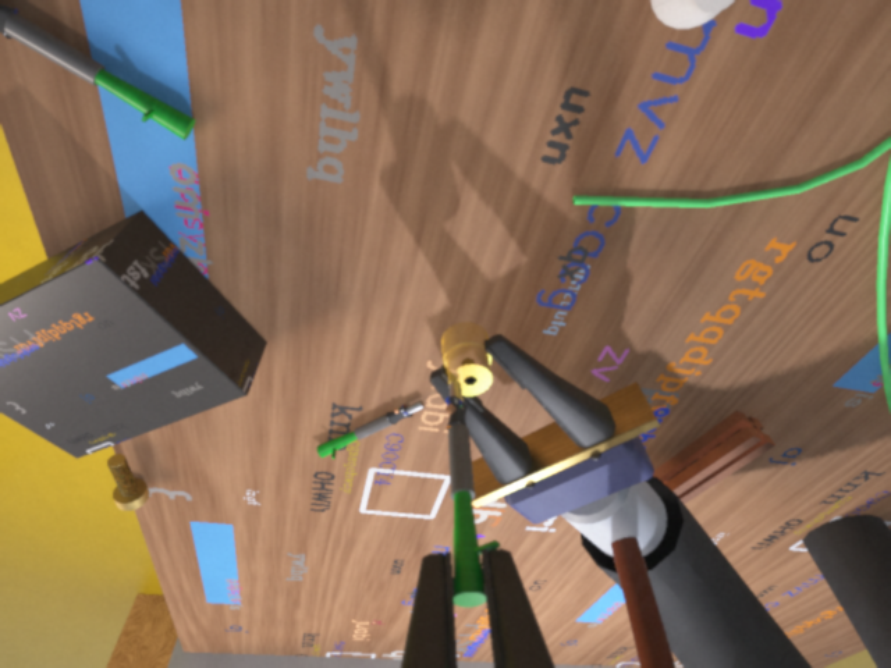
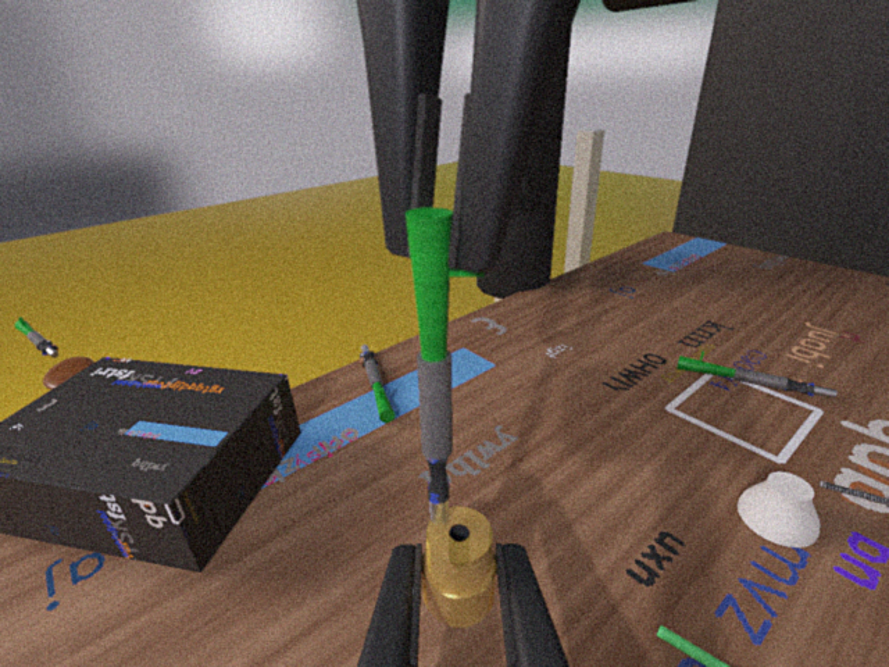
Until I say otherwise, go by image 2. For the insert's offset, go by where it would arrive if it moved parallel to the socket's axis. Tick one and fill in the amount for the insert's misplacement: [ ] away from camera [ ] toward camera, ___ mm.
Away from camera, 3.2 mm

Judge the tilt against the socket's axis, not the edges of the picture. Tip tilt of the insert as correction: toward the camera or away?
As correction, the tip should be tilted 2° away from the camera.

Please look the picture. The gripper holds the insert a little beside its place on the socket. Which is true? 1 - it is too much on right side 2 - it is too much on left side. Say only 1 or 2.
2

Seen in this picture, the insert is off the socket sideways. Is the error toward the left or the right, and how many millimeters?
Toward the left, 5.0 mm
